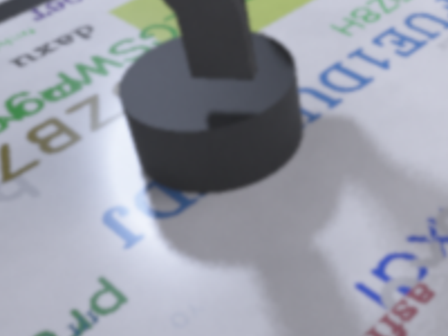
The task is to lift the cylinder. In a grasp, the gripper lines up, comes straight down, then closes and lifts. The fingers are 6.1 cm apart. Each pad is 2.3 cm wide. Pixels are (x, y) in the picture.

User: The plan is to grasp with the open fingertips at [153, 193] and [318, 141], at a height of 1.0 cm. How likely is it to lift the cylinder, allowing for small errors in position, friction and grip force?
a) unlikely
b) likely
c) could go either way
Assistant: a
